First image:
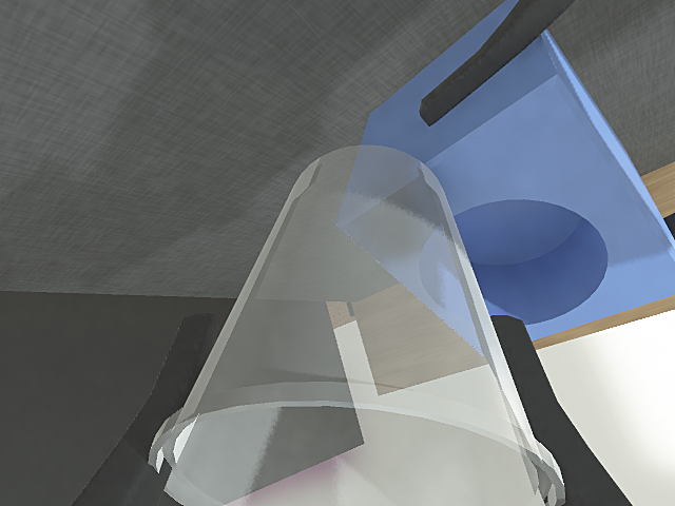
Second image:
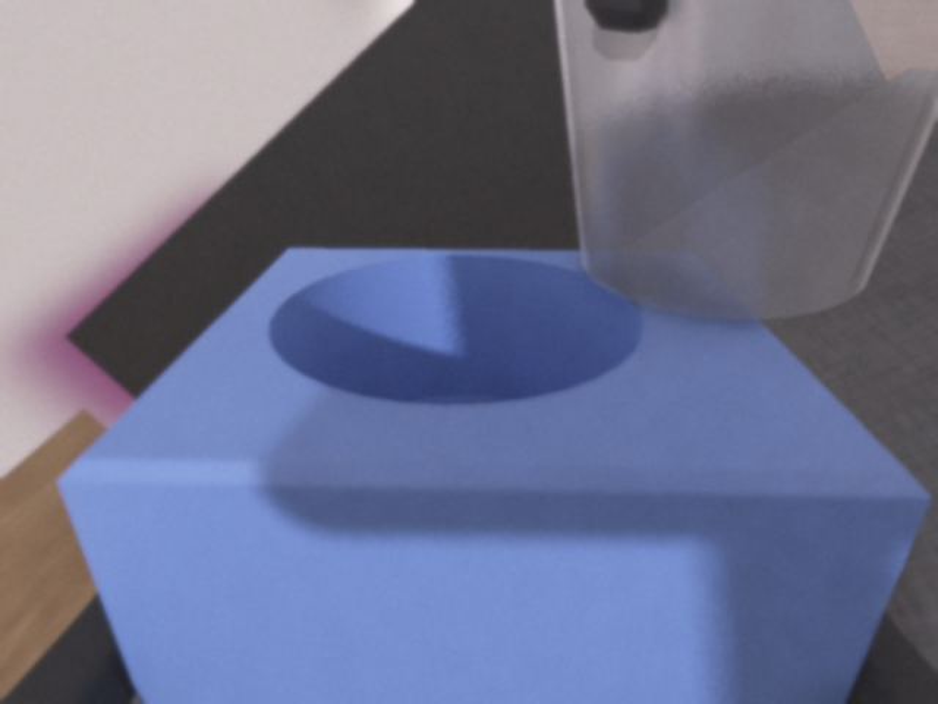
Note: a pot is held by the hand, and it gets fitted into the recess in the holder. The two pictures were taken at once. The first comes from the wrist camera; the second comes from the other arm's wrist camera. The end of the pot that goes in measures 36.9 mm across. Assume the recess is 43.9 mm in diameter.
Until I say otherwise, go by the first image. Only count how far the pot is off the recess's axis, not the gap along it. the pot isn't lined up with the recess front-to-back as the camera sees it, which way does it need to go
back, away from the camera
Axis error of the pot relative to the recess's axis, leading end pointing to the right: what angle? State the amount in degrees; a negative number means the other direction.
-6
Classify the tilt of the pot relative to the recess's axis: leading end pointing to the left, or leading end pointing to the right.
left
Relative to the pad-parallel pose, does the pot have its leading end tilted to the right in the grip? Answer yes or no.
yes
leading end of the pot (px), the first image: (367, 214)
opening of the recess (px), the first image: (507, 271)
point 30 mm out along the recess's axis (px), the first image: (519, 375)
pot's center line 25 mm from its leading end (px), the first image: (362, 293)
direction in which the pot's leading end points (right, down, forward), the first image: [0.09, -0.68, 0.73]
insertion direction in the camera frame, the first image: [0.19, -0.67, 0.71]
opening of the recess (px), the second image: (456, 310)
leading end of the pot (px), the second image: (715, 257)
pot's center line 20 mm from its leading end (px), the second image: (735, 105)
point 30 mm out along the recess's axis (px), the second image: (453, 30)
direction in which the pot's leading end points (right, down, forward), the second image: [0.08, 0.86, 0.51]
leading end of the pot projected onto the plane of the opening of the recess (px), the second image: (712, 271)
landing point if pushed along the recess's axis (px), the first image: (368, 209)
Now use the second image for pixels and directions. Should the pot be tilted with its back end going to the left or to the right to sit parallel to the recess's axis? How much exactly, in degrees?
3 deg right
